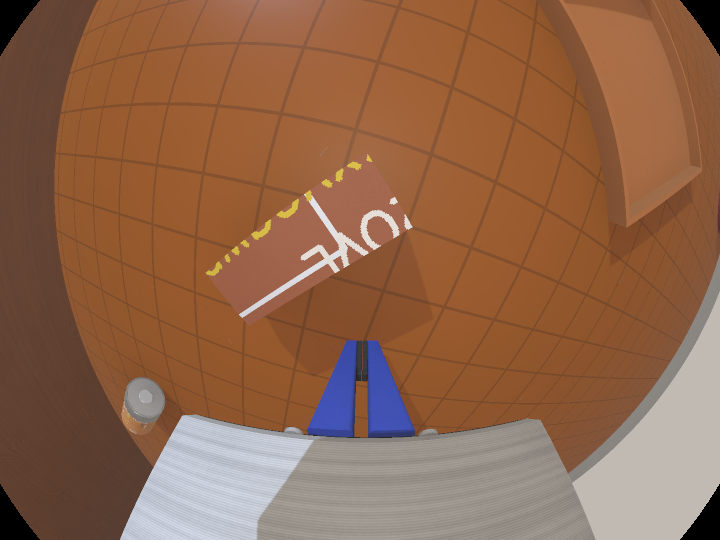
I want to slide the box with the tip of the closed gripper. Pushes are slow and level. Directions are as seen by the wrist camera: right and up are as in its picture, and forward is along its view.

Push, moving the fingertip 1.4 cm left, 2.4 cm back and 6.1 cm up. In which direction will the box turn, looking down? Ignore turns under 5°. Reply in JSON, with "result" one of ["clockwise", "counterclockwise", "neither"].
{"result": "counterclockwise"}
